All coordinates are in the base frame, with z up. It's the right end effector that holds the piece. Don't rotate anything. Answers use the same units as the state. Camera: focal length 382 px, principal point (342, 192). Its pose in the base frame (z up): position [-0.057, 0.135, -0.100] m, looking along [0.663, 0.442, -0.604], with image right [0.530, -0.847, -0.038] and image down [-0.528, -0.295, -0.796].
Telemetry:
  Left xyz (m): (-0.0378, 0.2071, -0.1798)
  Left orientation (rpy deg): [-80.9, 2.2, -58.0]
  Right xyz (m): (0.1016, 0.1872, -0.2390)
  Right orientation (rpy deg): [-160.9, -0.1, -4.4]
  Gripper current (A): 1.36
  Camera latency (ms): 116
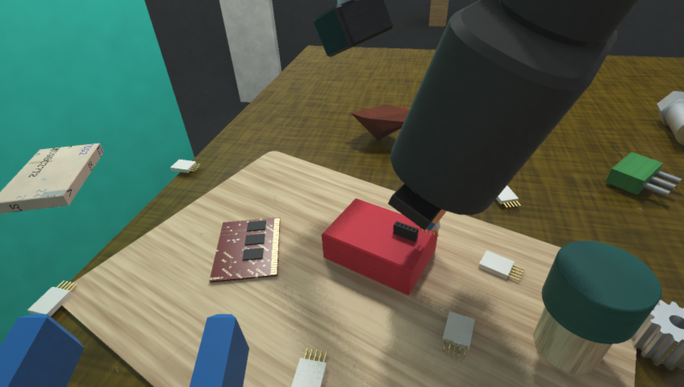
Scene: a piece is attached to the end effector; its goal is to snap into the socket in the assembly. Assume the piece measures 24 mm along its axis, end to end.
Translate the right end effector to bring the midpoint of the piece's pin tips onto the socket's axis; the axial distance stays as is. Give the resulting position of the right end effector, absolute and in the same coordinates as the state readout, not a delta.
(0.1014, 0.2020, -0.2390)
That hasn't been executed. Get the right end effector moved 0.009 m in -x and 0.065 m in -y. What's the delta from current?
(-0.0090, -0.0650, 0.0000)
